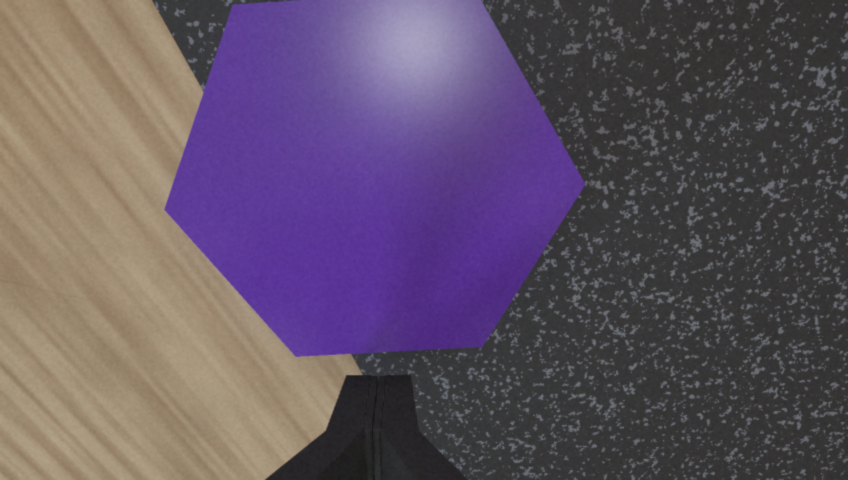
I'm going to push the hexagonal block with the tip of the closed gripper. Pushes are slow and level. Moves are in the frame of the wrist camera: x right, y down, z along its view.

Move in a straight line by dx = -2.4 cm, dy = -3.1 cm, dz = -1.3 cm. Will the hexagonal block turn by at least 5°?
Yes

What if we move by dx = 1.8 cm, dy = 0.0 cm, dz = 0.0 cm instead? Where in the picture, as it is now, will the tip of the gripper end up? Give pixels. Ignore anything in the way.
(448, 403)
